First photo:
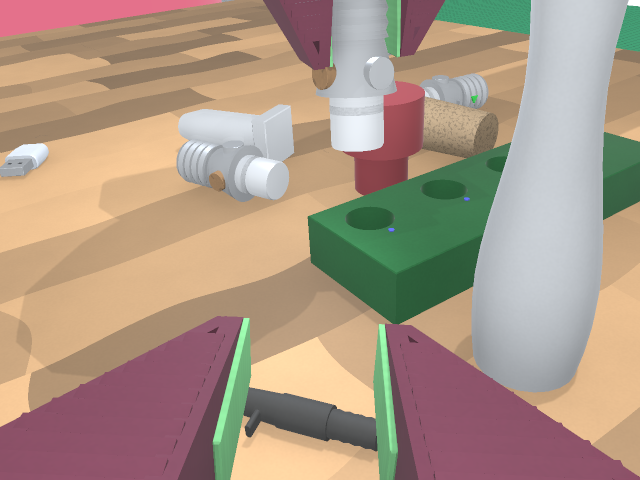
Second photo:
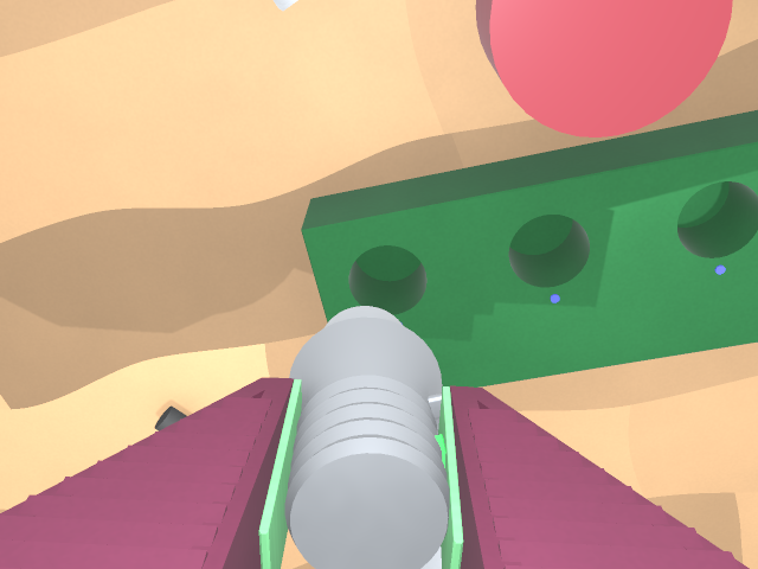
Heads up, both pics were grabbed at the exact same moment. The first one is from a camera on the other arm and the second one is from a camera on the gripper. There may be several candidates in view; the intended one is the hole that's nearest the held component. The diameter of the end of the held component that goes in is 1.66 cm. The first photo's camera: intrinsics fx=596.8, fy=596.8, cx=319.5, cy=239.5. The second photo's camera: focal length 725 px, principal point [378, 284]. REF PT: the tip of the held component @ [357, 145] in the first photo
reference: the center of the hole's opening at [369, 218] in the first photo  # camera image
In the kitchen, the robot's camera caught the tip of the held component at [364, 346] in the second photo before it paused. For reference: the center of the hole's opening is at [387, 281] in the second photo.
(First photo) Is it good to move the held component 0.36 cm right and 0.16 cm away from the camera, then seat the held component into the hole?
Not yet. Tilt the held component's back end 9 deg towards the camera, pivoting on its tip. Then make that move, and slide it straight in.
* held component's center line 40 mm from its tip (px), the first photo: [353, 10]
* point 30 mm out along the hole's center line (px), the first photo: [368, 134]
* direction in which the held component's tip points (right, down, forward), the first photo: [0.05, 0.93, 0.37]
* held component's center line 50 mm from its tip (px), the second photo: [369, 518]
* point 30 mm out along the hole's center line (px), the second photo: [385, 356]
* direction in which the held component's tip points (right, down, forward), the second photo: [-0.03, -0.33, 0.94]
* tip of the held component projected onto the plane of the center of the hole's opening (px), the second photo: [369, 280]
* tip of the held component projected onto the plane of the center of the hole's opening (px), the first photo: [359, 220]
